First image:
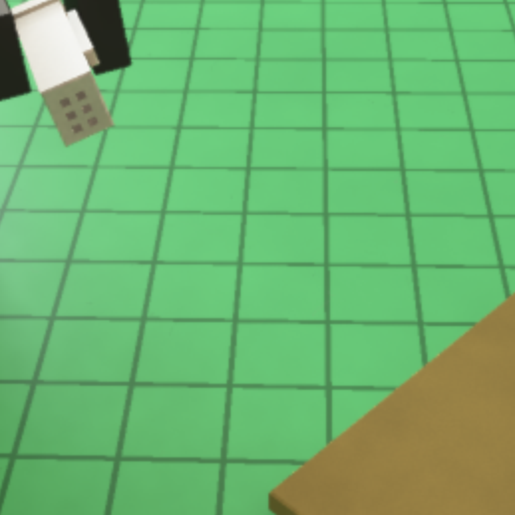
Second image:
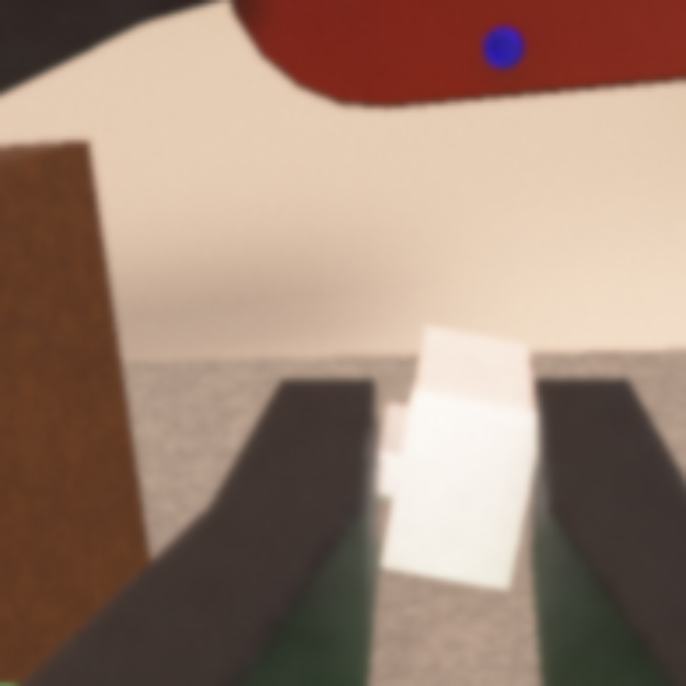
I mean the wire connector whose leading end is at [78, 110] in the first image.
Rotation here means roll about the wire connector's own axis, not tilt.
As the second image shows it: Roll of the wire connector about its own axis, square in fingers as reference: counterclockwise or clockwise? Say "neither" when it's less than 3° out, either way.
Clockwise

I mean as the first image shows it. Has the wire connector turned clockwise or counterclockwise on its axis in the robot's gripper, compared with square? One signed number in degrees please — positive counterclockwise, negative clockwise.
10

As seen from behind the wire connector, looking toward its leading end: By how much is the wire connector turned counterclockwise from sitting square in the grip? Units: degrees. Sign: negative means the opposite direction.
-10
